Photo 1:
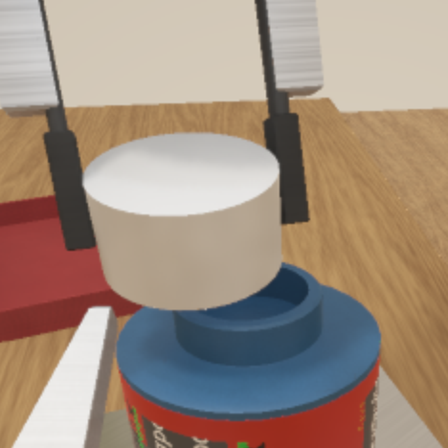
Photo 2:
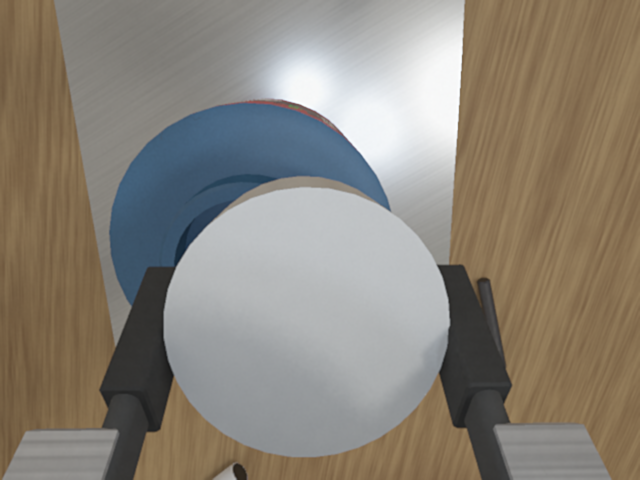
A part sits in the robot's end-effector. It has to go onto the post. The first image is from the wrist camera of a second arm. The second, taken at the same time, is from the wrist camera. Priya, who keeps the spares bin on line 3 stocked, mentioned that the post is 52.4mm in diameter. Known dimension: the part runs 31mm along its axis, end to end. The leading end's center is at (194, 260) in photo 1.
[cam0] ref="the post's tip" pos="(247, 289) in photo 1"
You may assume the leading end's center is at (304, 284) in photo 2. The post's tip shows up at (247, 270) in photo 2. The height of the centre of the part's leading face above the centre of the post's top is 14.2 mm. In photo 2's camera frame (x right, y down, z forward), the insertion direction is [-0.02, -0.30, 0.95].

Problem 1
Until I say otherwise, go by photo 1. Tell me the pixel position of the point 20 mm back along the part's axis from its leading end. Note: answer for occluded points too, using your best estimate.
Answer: (186, 203)
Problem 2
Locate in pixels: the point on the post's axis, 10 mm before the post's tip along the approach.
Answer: (245, 263)
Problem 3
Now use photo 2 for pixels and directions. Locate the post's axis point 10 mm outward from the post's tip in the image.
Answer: (242, 283)
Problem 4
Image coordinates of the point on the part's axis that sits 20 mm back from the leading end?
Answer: (306, 311)
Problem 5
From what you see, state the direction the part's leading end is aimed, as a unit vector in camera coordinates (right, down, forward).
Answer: [-0.04, -0.19, 0.98]
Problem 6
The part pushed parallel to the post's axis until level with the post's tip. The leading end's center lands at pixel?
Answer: (304, 265)
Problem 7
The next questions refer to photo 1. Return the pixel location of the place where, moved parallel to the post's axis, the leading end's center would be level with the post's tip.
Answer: (198, 298)
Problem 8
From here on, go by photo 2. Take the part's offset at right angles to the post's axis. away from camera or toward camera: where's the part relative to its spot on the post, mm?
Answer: toward camera, 4.3 mm
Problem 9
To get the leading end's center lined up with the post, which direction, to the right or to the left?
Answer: Left
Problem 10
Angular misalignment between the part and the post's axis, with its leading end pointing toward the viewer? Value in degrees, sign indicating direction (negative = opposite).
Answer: -6
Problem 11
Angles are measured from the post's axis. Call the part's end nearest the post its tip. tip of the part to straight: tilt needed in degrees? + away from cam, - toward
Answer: -6°
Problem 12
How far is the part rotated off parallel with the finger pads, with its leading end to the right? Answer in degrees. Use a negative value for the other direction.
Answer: -1
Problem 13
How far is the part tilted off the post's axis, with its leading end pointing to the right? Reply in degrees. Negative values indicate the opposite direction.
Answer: 0
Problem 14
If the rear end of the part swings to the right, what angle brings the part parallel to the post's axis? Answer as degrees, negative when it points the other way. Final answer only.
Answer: 0
